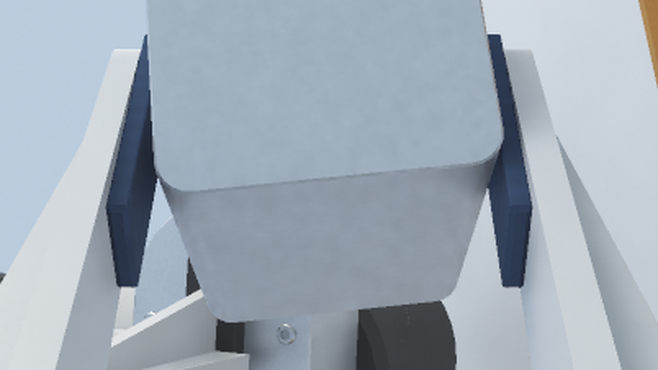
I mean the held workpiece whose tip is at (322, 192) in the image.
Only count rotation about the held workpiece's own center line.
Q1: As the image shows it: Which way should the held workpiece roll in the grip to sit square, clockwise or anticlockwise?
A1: Clockwise
